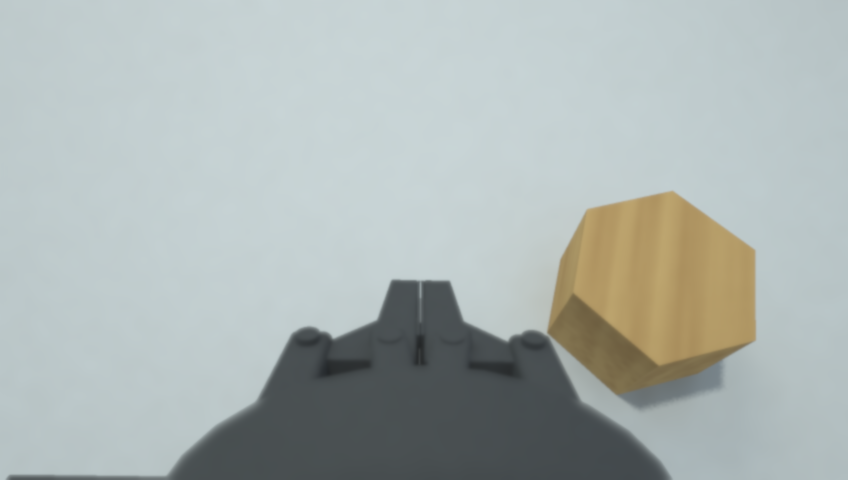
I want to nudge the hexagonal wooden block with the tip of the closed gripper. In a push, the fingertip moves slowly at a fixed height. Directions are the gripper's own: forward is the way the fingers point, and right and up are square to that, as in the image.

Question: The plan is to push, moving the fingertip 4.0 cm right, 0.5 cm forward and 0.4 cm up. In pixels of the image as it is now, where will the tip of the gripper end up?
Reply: (584, 281)

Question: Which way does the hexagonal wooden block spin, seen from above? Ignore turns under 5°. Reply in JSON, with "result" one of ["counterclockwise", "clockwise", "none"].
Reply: {"result": "none"}
